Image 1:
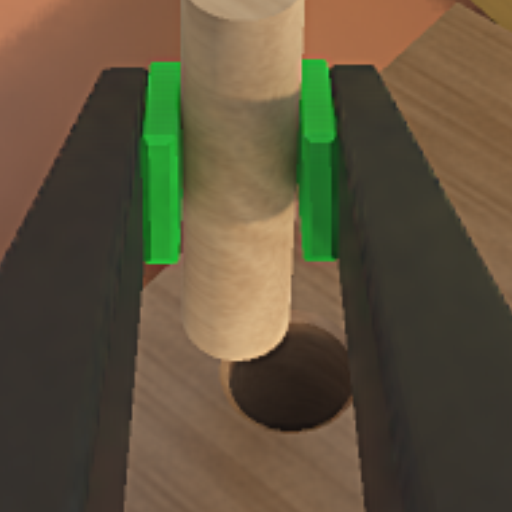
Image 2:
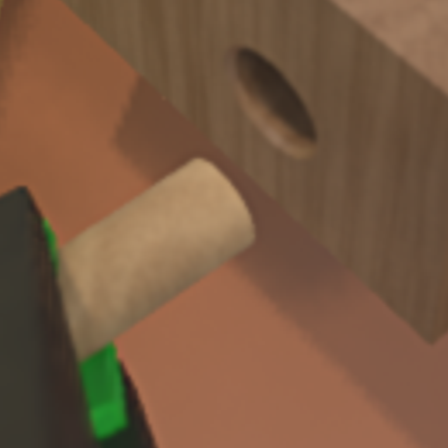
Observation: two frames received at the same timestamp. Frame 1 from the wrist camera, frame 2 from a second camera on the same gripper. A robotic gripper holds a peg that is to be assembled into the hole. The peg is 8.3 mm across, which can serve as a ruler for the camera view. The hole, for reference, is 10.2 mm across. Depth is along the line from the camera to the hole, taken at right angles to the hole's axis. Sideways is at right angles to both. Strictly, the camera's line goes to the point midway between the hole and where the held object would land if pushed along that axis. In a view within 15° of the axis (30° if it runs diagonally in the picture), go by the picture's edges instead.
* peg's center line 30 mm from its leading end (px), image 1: (242, 35)
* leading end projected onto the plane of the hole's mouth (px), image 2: (298, 143)
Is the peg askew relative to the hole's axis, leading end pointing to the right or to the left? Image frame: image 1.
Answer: left
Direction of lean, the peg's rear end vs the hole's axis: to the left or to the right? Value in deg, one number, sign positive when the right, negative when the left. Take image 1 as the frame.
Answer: 3
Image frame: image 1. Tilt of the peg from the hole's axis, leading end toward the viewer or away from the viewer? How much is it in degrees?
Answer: 0 deg
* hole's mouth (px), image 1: (291, 369)
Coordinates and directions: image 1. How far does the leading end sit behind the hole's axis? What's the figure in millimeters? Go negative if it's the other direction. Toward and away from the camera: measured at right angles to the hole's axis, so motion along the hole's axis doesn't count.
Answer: -1.0
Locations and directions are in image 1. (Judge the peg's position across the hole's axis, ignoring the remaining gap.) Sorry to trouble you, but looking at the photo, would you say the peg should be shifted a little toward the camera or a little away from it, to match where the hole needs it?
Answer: away
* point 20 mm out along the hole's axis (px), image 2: (85, 238)
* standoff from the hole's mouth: 8.7 mm
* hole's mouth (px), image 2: (270, 102)
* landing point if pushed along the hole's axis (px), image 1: (240, 383)
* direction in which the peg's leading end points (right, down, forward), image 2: [0.81, -0.47, 0.35]
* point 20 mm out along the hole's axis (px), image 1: (284, 203)
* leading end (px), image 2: (221, 202)
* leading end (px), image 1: (235, 314)
